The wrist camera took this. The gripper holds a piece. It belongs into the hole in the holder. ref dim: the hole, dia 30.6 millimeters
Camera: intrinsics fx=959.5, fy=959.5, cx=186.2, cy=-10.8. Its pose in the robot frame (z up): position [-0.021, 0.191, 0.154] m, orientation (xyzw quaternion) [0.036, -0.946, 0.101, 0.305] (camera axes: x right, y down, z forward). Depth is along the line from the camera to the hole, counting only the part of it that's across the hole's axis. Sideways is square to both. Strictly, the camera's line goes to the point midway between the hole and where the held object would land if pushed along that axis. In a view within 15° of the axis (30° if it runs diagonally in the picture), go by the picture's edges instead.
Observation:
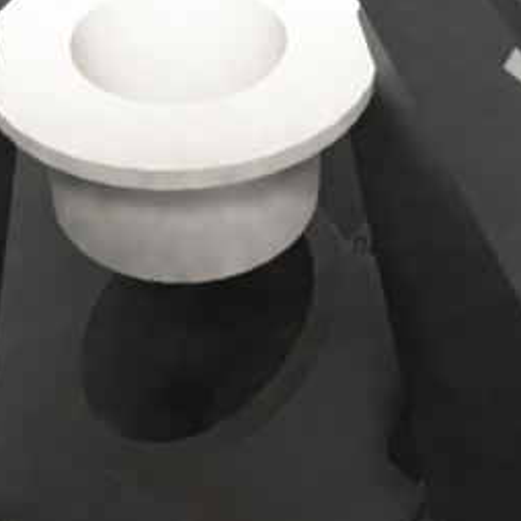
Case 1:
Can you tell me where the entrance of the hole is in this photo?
(192, 309)
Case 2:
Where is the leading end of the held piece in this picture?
(185, 179)
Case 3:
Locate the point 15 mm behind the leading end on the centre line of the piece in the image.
(179, 61)
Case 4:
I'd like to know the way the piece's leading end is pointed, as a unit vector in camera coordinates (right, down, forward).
[0.04, 0.86, 0.52]
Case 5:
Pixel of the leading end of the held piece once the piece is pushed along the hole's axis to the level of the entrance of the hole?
(261, 271)
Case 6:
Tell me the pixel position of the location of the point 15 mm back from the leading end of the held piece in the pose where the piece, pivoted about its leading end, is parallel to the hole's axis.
(104, 82)
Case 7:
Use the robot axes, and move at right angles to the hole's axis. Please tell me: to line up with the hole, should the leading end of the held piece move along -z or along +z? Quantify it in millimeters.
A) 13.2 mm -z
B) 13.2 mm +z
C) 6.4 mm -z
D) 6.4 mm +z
C
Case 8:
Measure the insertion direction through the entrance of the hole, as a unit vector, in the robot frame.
[-0.78, 0.60, -0.19]
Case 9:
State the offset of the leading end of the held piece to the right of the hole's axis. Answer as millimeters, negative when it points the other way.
8.5
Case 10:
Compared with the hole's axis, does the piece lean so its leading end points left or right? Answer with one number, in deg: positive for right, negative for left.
-26
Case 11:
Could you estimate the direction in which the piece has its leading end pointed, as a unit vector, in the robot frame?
[-0.43, 0.73, -0.53]
